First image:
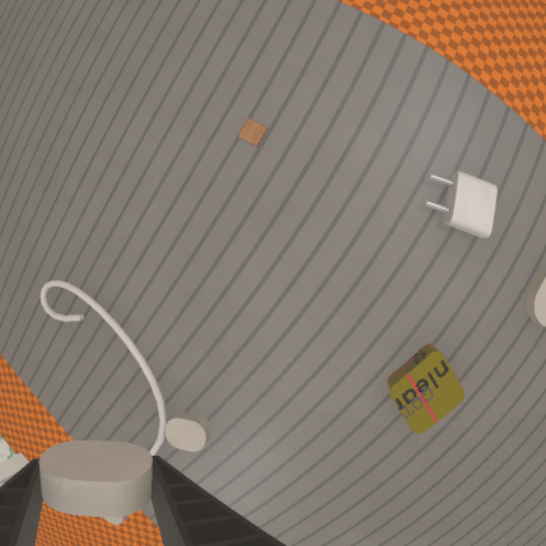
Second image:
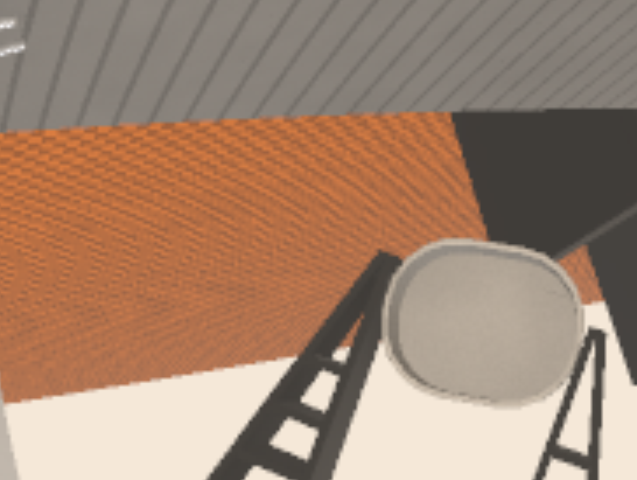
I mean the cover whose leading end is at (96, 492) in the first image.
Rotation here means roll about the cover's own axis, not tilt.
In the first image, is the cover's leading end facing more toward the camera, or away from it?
Away
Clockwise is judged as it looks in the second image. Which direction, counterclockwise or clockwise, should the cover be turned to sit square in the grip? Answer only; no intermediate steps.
Clockwise
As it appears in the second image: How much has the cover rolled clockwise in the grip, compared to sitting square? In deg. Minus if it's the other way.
-11
